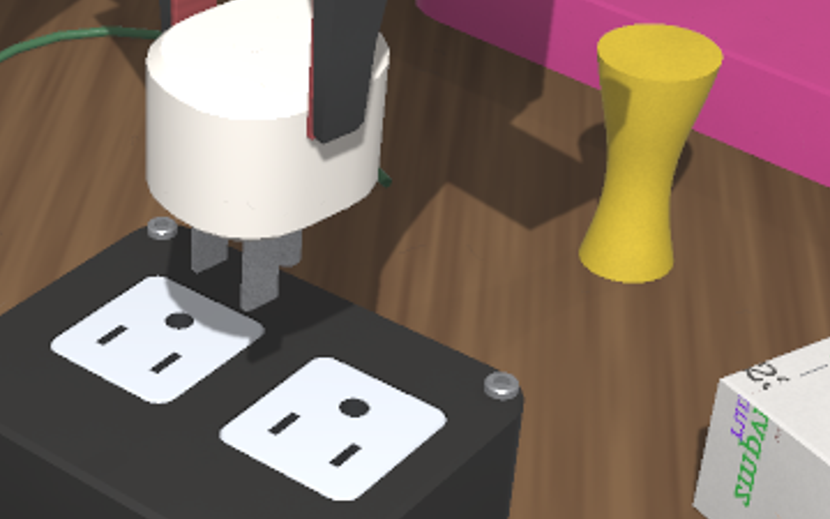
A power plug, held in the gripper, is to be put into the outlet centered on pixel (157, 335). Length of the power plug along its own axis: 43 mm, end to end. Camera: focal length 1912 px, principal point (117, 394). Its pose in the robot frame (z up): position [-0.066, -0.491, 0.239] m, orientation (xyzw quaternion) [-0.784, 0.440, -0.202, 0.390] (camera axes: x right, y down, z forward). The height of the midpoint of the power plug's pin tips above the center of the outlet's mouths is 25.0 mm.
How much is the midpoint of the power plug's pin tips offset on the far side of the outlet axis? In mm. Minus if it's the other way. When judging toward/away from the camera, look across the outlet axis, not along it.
-16.9
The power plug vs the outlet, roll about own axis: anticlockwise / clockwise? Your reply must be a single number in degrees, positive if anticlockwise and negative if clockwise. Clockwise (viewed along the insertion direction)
-12
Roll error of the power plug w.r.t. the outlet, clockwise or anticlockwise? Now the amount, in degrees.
clockwise, 12°
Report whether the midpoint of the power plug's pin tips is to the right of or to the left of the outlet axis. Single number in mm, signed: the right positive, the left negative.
+17.0
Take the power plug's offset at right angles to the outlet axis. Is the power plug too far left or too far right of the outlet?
right
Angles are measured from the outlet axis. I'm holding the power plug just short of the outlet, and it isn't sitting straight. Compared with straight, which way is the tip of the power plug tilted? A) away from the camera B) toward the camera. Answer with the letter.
A
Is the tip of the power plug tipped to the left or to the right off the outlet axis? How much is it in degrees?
left, 1°
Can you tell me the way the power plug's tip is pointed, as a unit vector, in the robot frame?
[0.04, 0.04, -1.00]
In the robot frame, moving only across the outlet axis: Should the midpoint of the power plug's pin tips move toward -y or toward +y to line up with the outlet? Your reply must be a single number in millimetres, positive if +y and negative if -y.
+23.2
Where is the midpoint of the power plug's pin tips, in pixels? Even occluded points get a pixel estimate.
(258, 273)
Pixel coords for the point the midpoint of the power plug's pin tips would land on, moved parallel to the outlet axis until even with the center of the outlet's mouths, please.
(255, 394)
